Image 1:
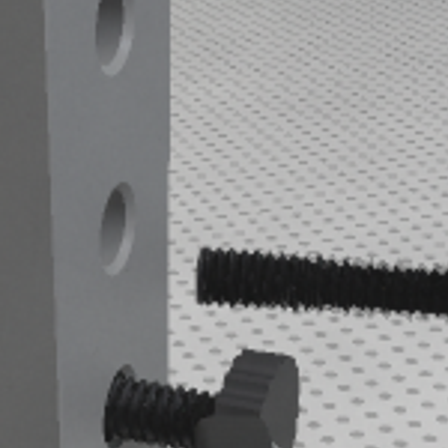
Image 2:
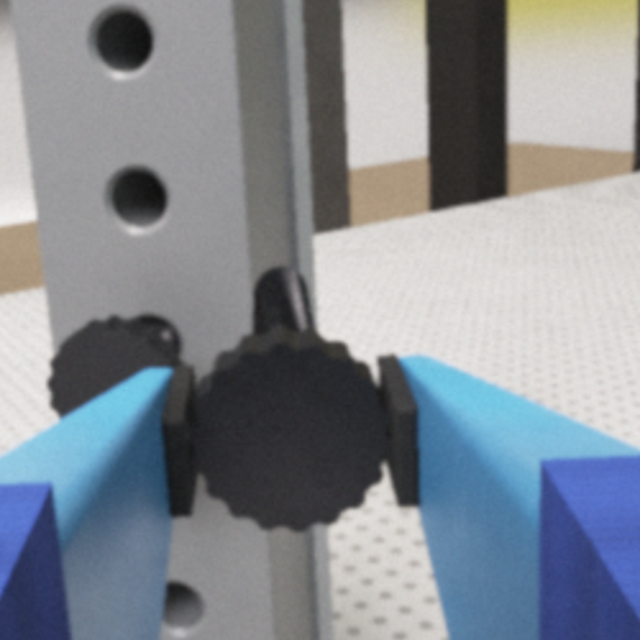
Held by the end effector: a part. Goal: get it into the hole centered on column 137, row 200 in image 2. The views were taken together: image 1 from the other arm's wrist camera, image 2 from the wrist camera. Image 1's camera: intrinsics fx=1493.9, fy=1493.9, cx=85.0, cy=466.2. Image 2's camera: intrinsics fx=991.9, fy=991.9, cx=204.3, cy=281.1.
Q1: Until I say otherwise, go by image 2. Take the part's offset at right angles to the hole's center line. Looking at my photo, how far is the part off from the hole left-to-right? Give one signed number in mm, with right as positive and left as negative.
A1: +22.2 mm

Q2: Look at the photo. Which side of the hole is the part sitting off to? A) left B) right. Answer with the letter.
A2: B

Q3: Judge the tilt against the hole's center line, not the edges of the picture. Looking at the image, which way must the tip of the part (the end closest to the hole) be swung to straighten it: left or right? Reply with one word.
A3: right

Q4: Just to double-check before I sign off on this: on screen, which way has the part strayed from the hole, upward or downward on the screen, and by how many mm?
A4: Downward, 12.1 mm

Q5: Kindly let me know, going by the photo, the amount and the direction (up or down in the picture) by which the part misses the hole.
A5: Down, 12.1 mm

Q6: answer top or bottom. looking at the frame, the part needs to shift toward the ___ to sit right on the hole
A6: top
